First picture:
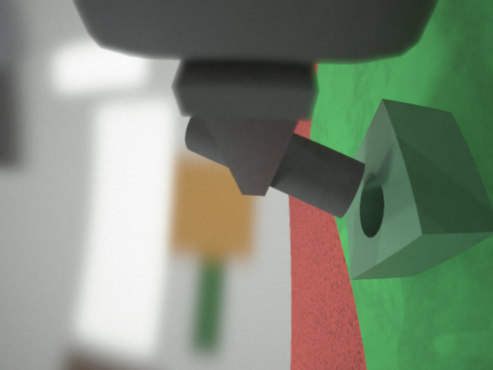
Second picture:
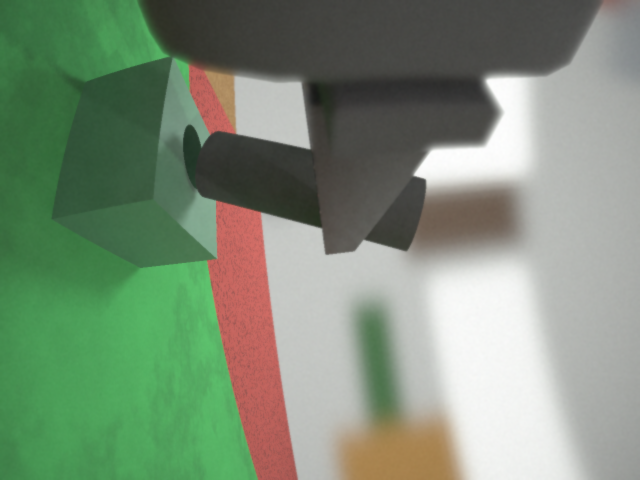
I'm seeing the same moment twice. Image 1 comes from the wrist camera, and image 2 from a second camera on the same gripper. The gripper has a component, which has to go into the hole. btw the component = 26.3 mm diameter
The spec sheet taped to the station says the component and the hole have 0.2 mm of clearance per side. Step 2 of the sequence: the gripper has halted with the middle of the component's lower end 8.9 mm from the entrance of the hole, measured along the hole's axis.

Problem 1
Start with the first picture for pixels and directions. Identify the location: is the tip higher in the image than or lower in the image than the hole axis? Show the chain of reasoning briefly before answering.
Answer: Tip at (352, 191), hole at (370, 207)
Gap along the axis ≈ 8.9 mm
Pushed straight in, it lands at (370, 191)
Its miss has a component of 15.5 px up in the image
Scale that way ≈ 2.27 px/mm
Offset = 15.5 / 2.27 = 6.8 mm
Answer: higher
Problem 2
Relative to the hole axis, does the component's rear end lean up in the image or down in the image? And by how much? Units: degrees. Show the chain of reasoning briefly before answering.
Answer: Tip at (352, 191)
50 mm back along its center line: (250, 146)
If it were straight, that would be at (237, 184)
The difference has a component of 41.3 px up in the image
At about 2.27 px/mm, that's 41.3 / 2.27 = 18.2 mm
Its rear end leans asin(18.2 / 50) = 21° that way, so its tip points down in the image
Answer: up, 21°
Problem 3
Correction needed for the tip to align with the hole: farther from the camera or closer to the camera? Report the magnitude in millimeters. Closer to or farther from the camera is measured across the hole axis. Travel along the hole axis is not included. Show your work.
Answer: The first picture: tip at (352, 191), hole at (370, 207)
The second picture: tip at (213, 164), hole at (194, 156)
Let g be the gap along the axis, d the offset away from the first picture's camera, and s the offset downward in the first picture
s ≈ -6.8 mm
In the first picture it looks 8.5 mm out along the axis: 0.91 g + 0.41 d + 0.01 s = 8.5
In the second picture it looks 4.2 mm across the axis (down is positive): 0.89 d - 0.45 s = 4.2
Solving: g = 8.8 mm, d = 1.3 mm
Answer: closer, 1.3 mm
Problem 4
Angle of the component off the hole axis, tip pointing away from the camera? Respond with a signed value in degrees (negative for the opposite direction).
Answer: -11
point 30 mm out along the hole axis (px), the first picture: (305, 204)
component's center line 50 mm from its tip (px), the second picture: (340, 194)
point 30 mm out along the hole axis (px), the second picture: (267, 145)
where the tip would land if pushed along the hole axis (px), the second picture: (191, 168)
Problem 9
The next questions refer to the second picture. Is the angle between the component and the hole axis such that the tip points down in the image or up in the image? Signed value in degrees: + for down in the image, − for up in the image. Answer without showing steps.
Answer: -19
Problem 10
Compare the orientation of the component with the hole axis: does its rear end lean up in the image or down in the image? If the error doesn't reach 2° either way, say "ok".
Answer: down
